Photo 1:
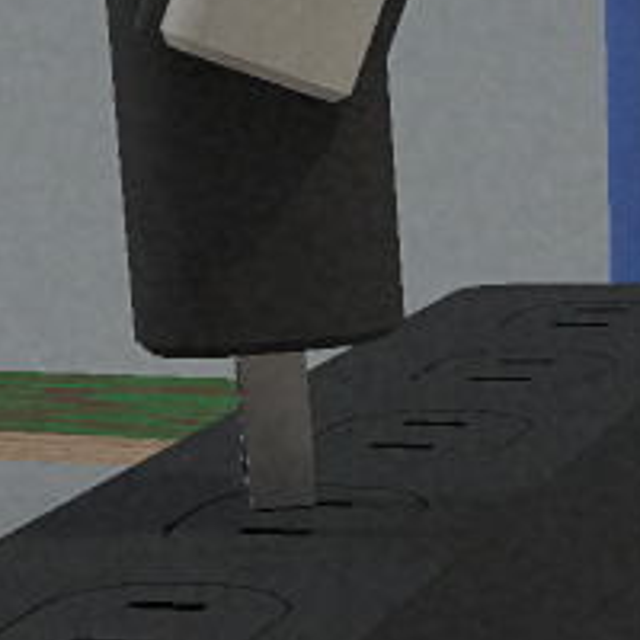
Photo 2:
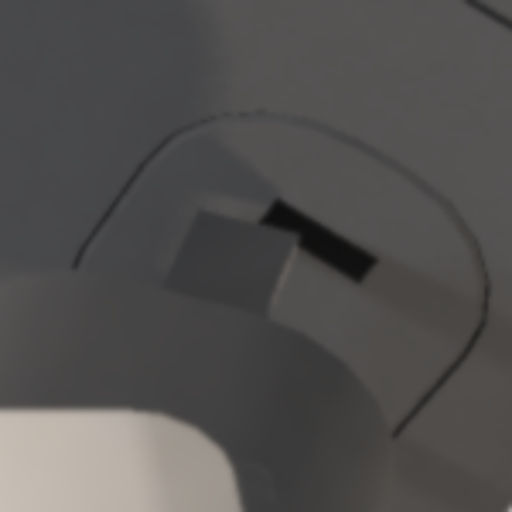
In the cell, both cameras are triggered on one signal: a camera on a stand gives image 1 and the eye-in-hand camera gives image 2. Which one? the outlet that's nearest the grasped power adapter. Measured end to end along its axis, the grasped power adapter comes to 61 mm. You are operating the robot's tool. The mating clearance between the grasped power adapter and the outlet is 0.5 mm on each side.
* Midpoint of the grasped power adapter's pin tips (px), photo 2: (237, 307)
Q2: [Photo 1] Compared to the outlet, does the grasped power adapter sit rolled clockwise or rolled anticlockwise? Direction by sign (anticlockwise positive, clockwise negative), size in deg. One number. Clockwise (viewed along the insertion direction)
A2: +23
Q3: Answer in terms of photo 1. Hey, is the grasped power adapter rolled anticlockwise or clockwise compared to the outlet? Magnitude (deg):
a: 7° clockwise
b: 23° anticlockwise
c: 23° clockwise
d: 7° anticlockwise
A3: b
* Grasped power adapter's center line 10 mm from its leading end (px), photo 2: (195, 404)
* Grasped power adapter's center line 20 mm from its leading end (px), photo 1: (264, 295)
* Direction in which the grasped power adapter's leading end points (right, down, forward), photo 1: [0.09, 0.98, 0.18]
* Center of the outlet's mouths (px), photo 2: (268, 303)
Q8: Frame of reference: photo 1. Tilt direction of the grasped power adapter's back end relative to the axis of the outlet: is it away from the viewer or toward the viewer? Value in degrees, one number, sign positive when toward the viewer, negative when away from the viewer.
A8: -1
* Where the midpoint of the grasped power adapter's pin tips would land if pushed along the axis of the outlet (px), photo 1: (280, 516)
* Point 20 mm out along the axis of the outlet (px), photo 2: (190, 508)
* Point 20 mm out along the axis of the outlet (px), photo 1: (287, 316)
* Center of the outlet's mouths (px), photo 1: (297, 517)
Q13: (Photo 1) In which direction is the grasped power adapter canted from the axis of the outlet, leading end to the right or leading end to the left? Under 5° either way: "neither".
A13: neither
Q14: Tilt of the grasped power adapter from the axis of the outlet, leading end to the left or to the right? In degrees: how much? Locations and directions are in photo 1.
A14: 1° right
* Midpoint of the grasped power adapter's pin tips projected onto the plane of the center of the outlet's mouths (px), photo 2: (245, 288)
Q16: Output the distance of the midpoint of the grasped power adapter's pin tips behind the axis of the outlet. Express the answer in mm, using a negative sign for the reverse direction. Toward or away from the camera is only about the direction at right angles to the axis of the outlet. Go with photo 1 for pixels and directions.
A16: +0.6
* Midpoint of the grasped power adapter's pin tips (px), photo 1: (279, 496)
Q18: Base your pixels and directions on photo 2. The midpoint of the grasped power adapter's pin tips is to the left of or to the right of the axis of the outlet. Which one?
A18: Left
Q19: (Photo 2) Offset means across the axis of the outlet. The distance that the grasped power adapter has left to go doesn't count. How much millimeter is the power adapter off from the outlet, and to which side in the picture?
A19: 1.7 mm to the left
